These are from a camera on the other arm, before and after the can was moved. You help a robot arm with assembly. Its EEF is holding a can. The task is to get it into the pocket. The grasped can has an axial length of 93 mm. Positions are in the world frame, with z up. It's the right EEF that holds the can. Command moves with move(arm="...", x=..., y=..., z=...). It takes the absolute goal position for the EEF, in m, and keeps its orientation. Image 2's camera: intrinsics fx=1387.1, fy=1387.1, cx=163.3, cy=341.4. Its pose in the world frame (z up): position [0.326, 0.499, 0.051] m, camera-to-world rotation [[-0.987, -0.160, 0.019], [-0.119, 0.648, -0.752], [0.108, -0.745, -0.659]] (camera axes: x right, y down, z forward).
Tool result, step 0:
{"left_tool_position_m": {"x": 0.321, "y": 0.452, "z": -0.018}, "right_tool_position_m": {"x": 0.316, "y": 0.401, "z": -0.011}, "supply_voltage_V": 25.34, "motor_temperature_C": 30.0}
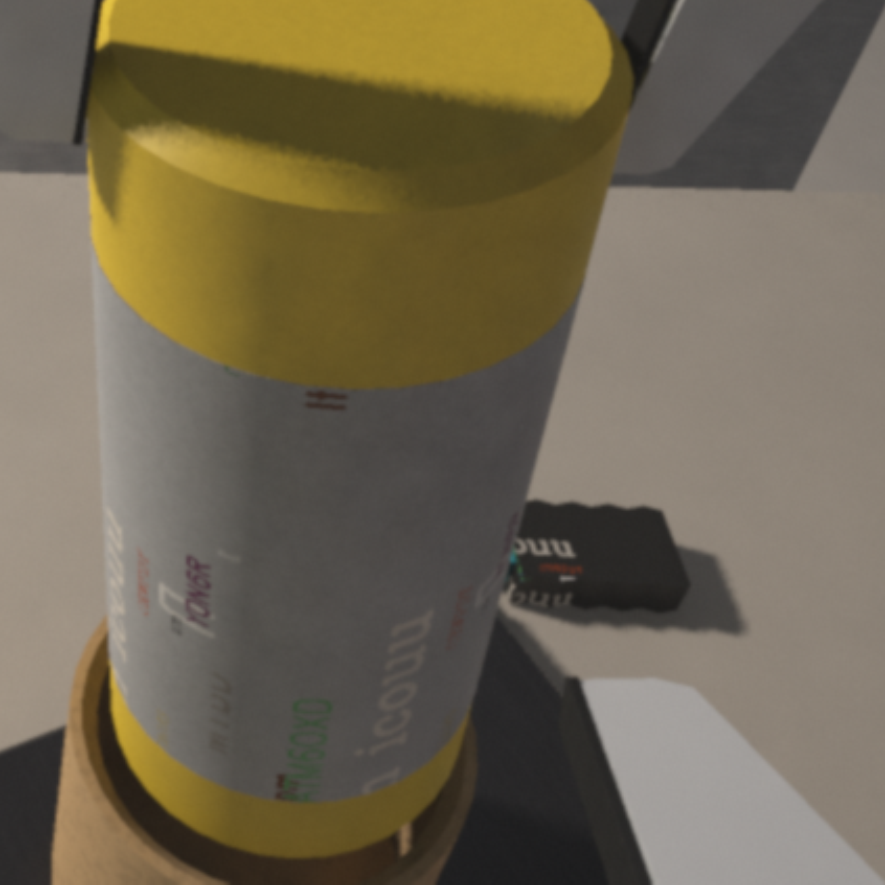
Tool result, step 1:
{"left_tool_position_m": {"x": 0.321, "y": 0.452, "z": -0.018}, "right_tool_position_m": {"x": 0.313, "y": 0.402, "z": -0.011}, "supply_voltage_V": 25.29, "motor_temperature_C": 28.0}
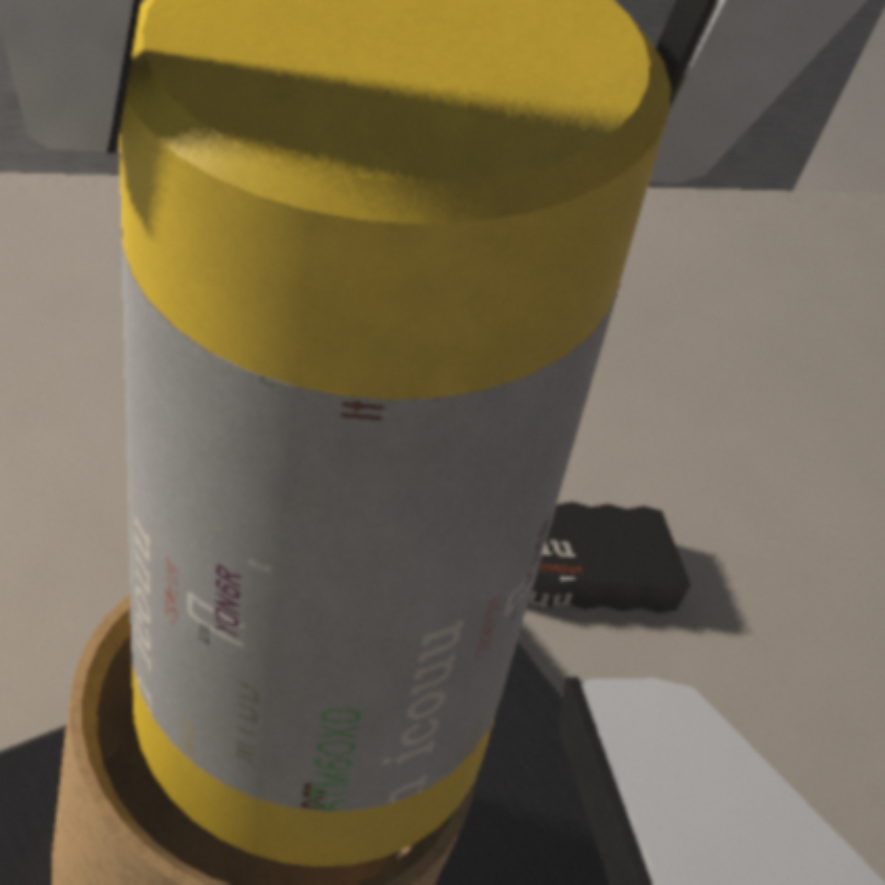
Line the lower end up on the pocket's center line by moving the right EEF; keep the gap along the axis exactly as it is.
move(arm="right", x=0.317, y=0.402, z=-0.011)
